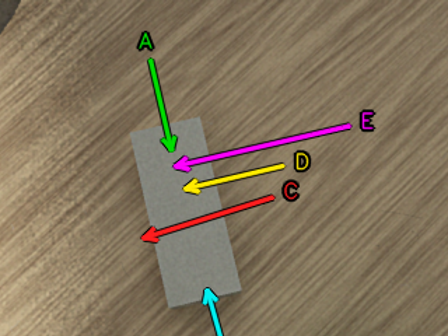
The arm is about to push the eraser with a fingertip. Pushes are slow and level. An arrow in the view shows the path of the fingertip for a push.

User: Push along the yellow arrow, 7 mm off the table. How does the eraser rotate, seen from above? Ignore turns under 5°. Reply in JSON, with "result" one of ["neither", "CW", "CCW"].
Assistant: {"result": "CCW"}

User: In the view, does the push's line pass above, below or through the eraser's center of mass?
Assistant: Above it

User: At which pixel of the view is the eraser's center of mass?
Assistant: [186, 214]

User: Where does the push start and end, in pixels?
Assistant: From [282, 166] to [185, 188]
